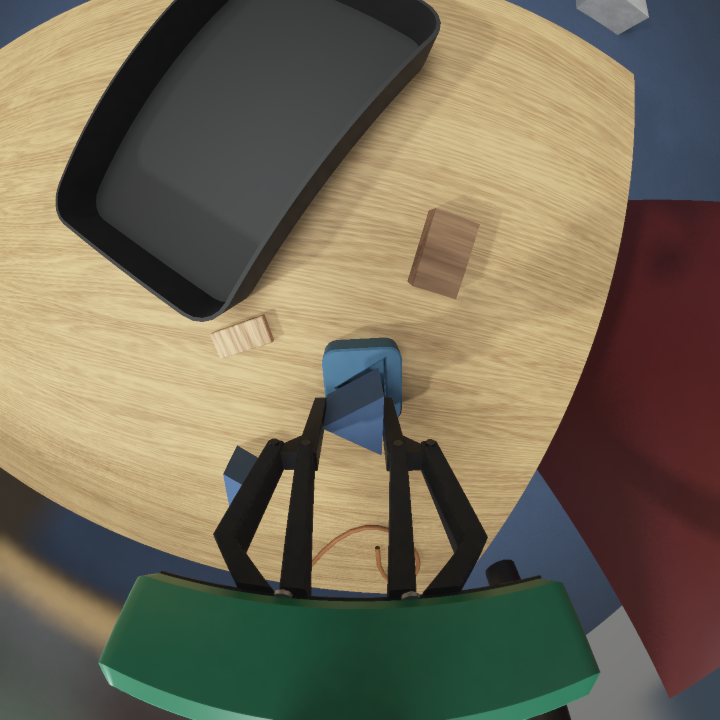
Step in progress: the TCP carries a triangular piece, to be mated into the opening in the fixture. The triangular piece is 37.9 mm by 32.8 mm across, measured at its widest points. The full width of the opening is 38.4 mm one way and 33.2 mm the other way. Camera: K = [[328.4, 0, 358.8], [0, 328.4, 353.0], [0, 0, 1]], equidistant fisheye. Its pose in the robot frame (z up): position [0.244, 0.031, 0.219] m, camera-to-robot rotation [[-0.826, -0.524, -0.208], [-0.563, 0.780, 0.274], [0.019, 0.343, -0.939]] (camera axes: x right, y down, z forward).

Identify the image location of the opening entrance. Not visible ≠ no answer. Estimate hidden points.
(369,386)
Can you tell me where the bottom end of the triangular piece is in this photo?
(360,394)
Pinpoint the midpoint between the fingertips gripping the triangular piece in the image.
(353,405)
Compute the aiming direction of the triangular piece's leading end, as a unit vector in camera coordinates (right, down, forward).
[-0.02, -0.34, 0.94]
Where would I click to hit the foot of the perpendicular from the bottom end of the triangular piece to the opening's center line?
(370,393)
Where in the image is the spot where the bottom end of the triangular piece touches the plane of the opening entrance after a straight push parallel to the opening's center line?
(360,387)
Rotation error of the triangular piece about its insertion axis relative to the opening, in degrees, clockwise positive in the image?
+3
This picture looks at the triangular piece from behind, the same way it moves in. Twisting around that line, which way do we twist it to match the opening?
Counterclockwise.
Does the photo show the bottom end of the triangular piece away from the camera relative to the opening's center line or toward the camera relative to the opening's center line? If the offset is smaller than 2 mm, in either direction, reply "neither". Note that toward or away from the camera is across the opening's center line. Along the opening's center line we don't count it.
neither
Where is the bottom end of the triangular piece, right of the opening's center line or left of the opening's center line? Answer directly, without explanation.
Left
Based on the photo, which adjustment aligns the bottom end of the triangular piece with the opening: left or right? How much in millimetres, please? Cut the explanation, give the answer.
Right, 6.1 mm
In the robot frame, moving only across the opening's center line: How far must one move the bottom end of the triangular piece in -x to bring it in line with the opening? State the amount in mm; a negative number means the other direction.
4.4
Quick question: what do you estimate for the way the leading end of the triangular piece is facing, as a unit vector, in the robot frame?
[0.00, 0.00, -1.00]
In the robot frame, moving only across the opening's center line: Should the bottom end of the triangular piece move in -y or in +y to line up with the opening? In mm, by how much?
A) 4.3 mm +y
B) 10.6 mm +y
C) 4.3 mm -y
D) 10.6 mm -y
C
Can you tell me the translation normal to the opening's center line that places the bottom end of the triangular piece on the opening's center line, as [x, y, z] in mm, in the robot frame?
[-4.4, -4.3, 0.0]
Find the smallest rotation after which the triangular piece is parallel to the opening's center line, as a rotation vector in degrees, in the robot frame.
[0, 0, 0]
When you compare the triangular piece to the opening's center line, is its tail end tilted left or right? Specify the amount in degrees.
0°
